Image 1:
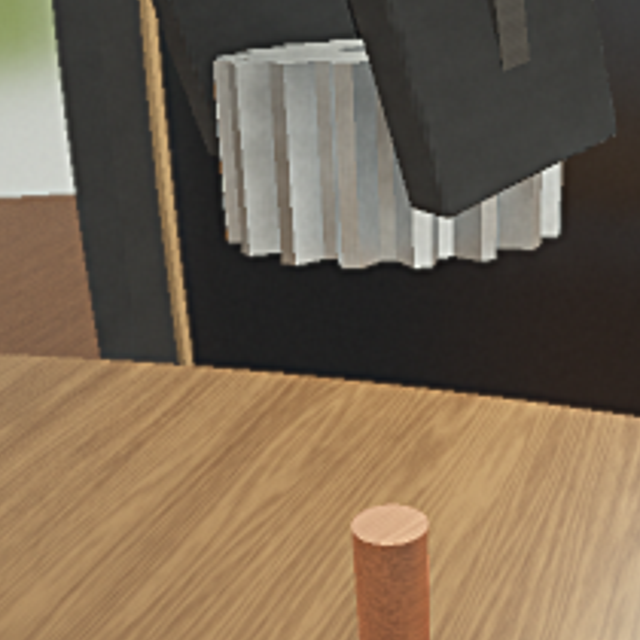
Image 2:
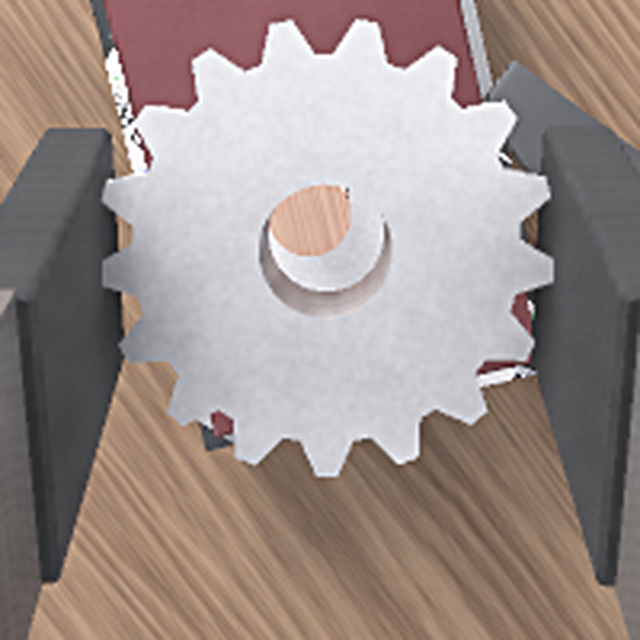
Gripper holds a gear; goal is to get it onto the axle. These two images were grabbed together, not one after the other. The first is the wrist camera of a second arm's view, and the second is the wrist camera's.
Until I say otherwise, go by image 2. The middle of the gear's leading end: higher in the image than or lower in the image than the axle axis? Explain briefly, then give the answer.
Leading end at (326, 234), axle at (309, 215)
Gap along the axis ≈ 39.8 mm
Pushed straight on, it lands at (326, 209)
Its miss has a component of 5.8 px up in the image
Scale that way ≈ 8.45 px/mm
Offset = 5.8 / 8.45 = 0.7 mm
So: Higher
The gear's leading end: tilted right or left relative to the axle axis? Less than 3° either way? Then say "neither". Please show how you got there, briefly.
Leading end at (326, 234)
10 mm back along its center line: (325, 242)
If it were straight, that would be at (326, 242)
The difference has a component of 0.4 px left
At about 11.71 px/mm, that's 0.4 / 11.71 = 0.0 mm
Its back end leans asin(0.0 / 10) = 0° that way
So: neither
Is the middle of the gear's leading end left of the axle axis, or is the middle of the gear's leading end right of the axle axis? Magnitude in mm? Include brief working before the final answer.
Leading end at (326, 234), axle at (309, 215)
Gap along the axis ≈ 39.8 mm
Pushed straight on, it lands at (326, 209)
Its miss has a component of 17.2 px right
Scale that way ≈ 8.44 px/mm
Offset = 17.2 / 8.44 = 2.0 mm
So: Right, 2.0 mm
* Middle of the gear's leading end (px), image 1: (393, 222)
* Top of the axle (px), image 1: (389, 524)
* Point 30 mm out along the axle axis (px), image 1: (381, 302)
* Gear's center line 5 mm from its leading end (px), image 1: (392, 178)
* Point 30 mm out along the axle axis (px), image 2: (305, 233)
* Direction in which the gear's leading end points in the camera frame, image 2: [0.03, -0.13, 0.99]
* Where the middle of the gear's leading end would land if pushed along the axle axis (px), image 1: (403, 529)
